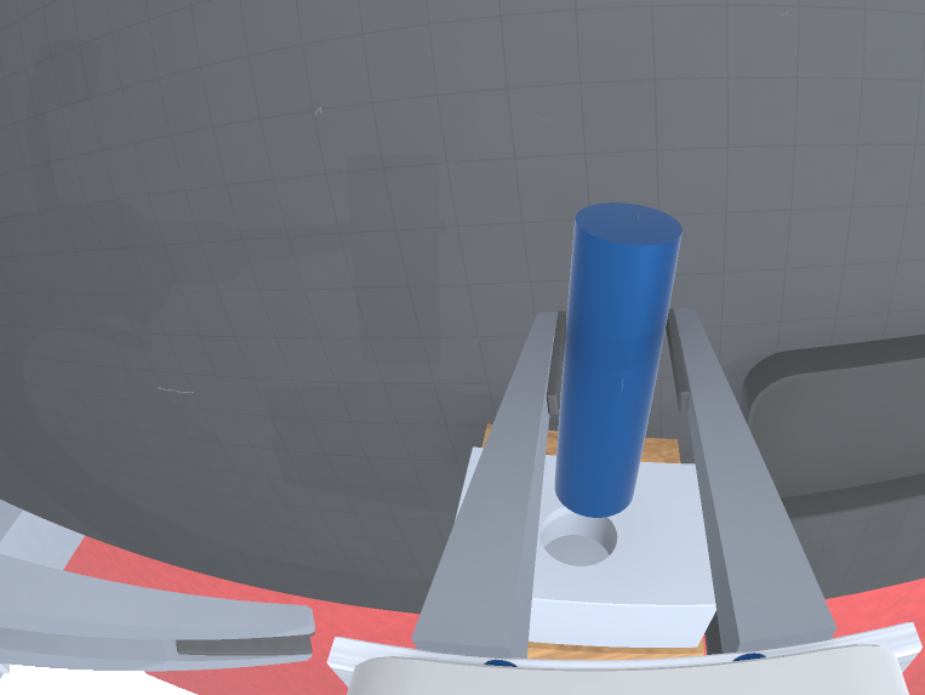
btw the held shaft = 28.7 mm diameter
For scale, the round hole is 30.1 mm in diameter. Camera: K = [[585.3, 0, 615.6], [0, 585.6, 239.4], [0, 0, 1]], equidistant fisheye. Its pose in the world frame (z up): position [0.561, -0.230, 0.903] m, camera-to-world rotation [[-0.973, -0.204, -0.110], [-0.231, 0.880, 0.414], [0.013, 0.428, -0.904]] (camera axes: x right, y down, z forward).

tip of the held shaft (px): (594, 487)
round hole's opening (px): (578, 534)
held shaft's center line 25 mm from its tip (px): (600, 438)
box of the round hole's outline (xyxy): [539, 505, 617, 566]
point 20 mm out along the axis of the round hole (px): (582, 503)
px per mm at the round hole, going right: 2.6
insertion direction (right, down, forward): [-0.11, 0.90, 0.42]
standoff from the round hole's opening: 27.1 mm
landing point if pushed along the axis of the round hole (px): (588, 530)
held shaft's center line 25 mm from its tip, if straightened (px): (600, 439)

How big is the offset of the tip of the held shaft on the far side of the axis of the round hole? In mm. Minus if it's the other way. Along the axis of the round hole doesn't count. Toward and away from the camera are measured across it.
+2.8

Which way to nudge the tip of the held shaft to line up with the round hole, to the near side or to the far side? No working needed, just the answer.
near side

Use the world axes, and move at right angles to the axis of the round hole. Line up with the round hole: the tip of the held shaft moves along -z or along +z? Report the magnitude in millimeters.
2.5 mm +z

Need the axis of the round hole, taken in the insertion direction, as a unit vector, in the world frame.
[-0.12, 0.99, 0.00]

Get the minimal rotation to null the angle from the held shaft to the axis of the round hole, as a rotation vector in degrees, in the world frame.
[-1, 0, 0]

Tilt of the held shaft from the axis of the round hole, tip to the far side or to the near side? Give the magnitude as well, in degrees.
1.1° to the near side
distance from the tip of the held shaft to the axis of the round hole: 4.5 mm
